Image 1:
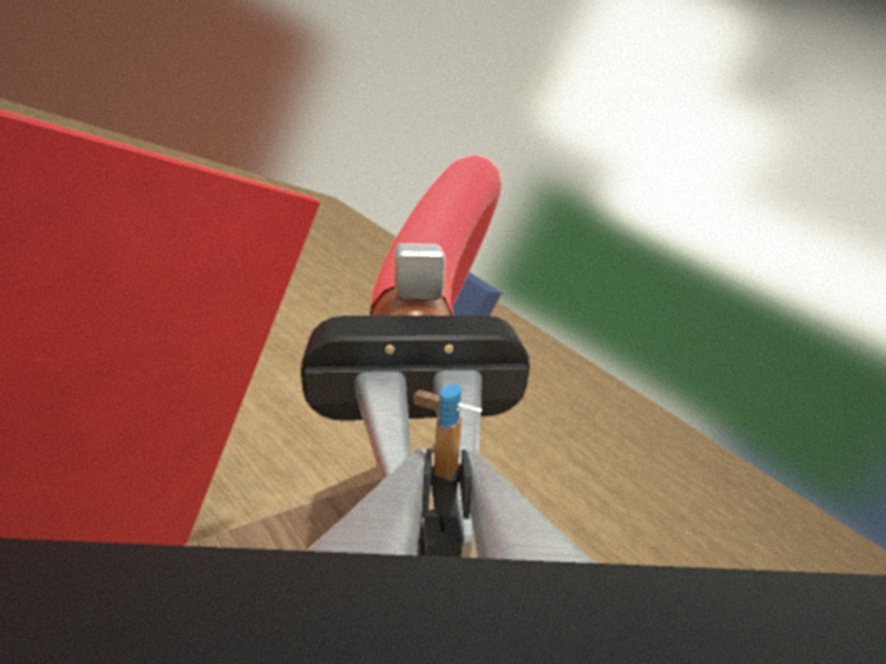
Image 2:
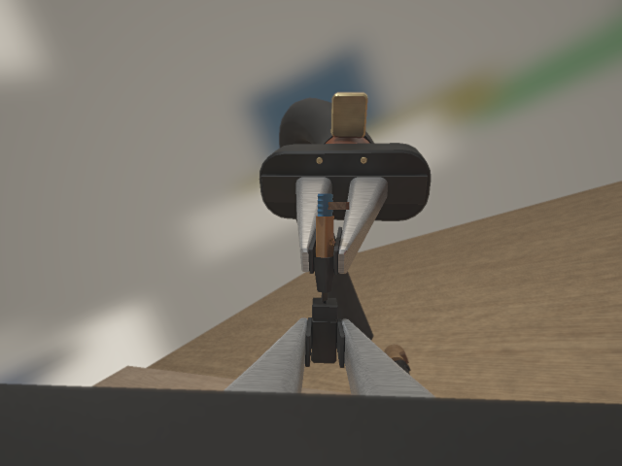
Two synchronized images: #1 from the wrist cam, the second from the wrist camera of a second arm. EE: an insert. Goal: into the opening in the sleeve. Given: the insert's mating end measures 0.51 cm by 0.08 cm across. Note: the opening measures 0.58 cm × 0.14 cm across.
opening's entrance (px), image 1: [442, 525]
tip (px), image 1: [442, 520]
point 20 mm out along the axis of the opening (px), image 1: [444, 480]
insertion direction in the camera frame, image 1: [-0.04, 0.93, 0.38]
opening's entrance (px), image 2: [324, 302]
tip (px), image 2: [324, 300]
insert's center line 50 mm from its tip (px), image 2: [325, 198]
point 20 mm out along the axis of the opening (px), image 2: [325, 262]
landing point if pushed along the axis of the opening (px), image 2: [324, 302]
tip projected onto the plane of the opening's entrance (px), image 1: [442, 522]
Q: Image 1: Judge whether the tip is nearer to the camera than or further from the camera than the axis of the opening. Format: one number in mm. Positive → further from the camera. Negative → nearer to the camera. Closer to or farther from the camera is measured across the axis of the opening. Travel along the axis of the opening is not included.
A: 1.6
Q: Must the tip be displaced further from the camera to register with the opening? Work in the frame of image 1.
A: no
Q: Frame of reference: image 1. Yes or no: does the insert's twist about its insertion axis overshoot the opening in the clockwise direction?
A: Yes
